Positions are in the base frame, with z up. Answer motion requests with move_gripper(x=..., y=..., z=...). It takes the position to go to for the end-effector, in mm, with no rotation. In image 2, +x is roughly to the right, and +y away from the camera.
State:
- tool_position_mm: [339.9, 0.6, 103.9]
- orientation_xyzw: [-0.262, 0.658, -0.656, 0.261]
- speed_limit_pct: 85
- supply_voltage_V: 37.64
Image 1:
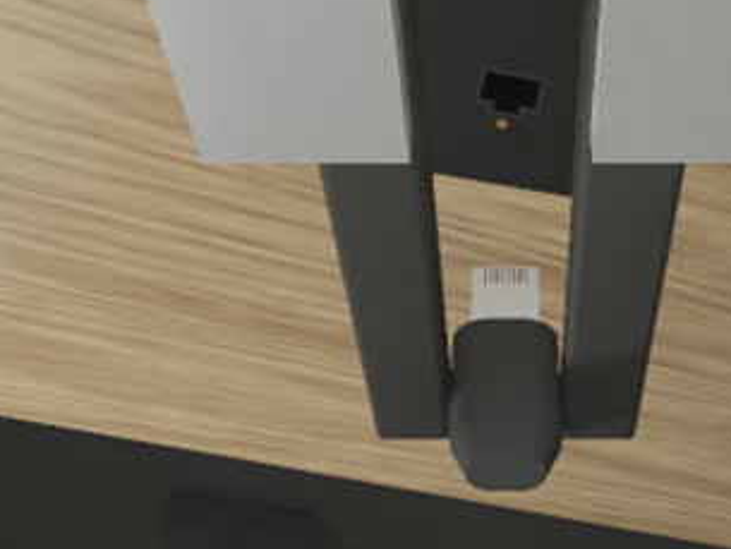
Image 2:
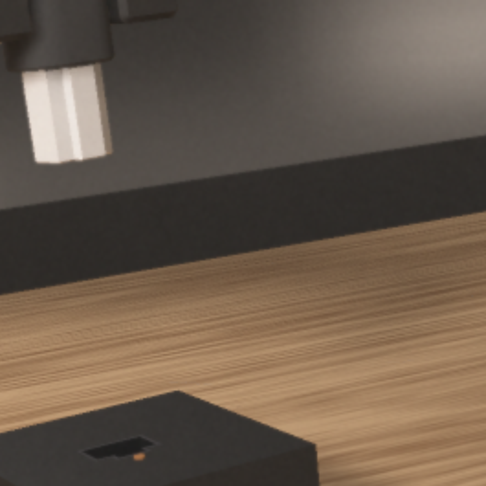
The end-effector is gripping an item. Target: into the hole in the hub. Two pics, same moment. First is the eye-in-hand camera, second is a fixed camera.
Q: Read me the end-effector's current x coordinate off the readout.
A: 339.9 mm
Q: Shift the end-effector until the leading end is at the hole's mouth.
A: move_gripper(x=340.5, y=1.3, z=51.6)
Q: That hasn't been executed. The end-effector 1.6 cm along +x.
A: move_gripper(x=355.9, y=0.6, z=103.9)
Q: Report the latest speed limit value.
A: 85%
